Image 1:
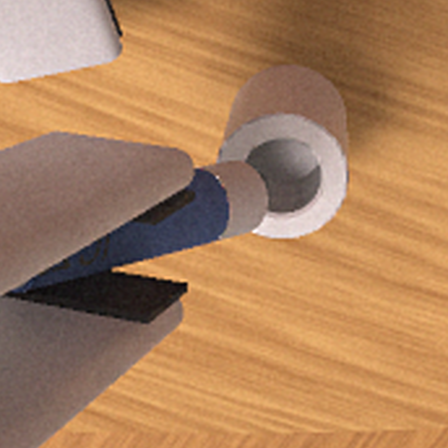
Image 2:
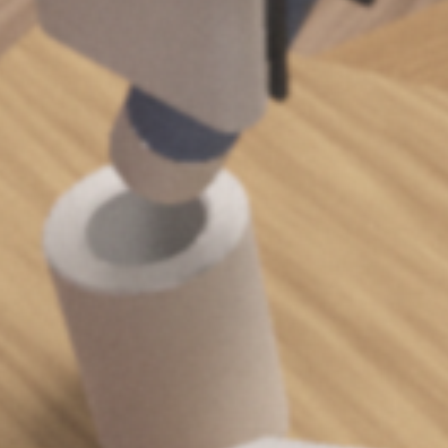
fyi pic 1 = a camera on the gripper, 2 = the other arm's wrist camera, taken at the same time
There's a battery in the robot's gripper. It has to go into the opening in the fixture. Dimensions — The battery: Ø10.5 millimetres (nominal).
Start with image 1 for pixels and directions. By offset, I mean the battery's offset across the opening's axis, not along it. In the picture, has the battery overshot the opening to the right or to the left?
It has overshot to the left.

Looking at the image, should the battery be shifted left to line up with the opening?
No

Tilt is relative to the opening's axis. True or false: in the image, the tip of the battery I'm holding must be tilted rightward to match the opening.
False

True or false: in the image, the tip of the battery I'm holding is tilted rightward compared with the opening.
True

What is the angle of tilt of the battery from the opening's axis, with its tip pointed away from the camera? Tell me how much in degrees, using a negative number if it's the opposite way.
+3.8

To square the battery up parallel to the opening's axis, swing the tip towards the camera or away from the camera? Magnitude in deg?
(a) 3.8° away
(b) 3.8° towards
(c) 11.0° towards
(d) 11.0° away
b

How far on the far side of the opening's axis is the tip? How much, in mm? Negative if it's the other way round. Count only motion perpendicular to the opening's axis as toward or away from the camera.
0
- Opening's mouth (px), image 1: (281, 177)
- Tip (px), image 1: (238, 196)
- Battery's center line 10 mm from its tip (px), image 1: (194, 207)
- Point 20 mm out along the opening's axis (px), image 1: (275, 226)
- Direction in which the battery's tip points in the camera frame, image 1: [0.62, 0.04, 0.79]
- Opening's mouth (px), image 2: (144, 219)
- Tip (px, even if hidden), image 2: (164, 151)
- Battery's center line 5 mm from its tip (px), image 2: (176, 128)
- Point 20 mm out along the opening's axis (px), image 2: (103, 53)
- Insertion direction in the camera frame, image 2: [0.06, 0.77, 0.63]
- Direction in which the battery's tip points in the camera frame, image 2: [-0.36, 0.43, 0.83]
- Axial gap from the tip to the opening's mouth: 11 mm
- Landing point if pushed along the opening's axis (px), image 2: (185, 241)
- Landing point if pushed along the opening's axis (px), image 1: (244, 171)

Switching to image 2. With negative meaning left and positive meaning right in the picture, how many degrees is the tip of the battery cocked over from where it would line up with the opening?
-16.5°
